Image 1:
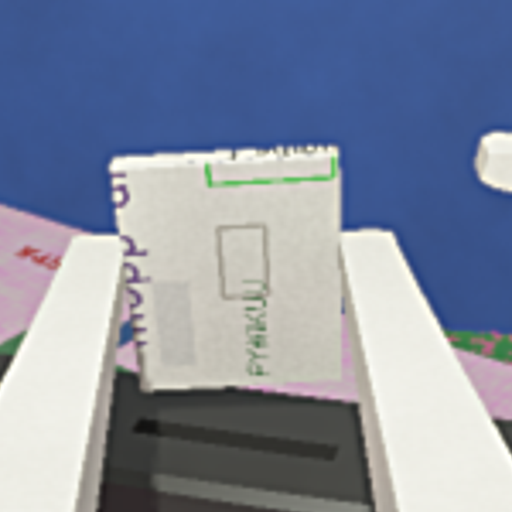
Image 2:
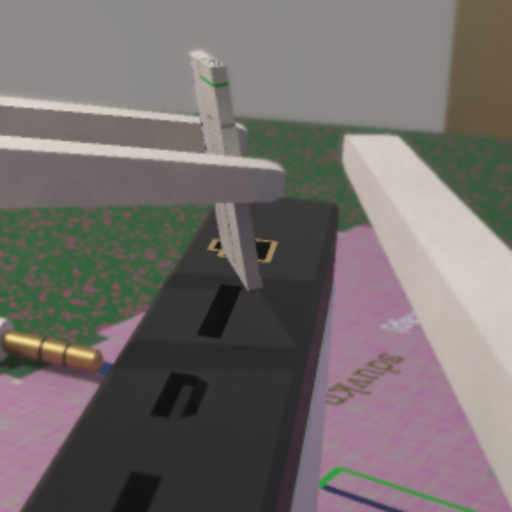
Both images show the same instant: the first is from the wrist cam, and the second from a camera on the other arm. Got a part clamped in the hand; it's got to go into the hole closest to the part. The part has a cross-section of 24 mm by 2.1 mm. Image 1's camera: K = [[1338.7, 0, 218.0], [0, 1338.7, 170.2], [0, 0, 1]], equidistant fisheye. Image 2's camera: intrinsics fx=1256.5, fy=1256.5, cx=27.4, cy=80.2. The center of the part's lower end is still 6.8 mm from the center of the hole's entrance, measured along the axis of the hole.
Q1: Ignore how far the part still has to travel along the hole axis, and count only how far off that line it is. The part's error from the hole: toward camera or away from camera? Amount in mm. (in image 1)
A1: Away from camera, 2 mm.

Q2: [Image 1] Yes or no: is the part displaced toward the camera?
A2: No

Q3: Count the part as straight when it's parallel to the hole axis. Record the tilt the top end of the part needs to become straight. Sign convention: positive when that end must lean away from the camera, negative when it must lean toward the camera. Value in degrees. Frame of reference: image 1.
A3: 13°

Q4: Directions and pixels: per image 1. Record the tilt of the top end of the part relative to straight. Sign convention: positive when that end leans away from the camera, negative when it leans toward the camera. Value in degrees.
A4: -13°

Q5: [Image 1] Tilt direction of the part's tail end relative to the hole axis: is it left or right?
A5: Left

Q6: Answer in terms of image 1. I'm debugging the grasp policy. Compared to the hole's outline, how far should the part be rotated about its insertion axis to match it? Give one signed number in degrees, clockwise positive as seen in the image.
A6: 16°

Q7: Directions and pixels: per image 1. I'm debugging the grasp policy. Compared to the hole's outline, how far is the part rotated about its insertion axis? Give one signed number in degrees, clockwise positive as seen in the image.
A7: -16°

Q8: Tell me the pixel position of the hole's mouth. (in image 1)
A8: [233, 439]

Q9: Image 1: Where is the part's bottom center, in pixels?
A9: [241, 380]

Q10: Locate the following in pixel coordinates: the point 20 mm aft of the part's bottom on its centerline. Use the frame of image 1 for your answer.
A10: [231, 247]

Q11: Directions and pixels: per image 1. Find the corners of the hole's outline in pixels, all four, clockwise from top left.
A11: [139, 417], [339, 446], [333, 461], [130, 431]

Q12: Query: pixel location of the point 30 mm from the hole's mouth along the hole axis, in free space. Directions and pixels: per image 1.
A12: [230, 209]

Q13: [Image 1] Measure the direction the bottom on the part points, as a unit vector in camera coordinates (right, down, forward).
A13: [0.07, 0.83, 0.55]

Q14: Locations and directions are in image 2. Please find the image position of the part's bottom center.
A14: [241, 268]

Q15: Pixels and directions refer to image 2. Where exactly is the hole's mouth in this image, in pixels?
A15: [220, 309]

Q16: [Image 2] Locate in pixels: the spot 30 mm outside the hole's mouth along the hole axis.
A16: [234, 113]

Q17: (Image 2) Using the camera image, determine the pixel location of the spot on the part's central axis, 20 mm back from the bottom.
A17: [219, 137]

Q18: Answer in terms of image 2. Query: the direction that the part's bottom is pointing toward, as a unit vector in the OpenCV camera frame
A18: [0.18, 0.98, 0.10]

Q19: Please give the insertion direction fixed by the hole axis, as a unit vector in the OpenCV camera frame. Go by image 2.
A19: [-0.04, 0.99, 0.15]

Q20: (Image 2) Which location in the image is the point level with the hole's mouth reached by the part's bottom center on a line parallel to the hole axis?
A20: [238, 312]

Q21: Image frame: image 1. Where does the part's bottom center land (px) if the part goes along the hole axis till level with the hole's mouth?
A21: [241, 428]
